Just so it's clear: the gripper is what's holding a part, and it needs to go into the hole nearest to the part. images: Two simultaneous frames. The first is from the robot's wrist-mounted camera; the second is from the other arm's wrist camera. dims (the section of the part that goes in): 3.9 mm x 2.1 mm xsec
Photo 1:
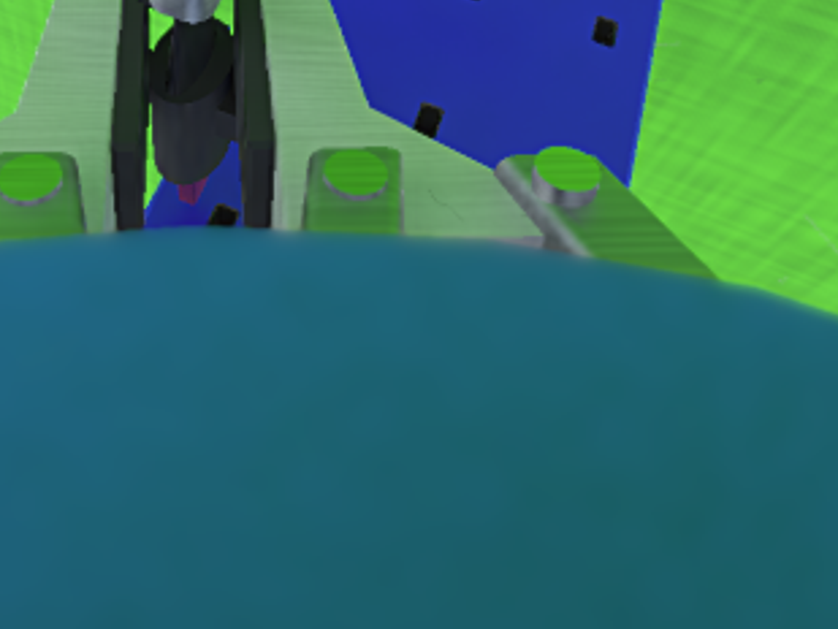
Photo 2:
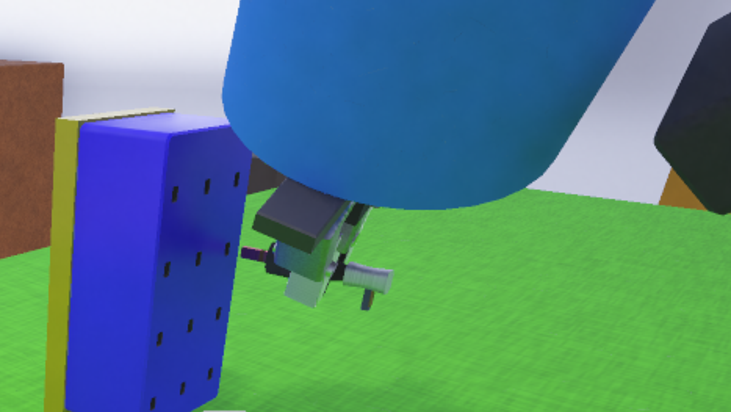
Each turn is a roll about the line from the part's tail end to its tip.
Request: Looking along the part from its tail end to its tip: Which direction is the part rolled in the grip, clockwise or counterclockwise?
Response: Clockwise
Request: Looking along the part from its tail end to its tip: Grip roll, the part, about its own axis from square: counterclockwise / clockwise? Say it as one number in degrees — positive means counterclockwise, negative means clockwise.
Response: -24.0
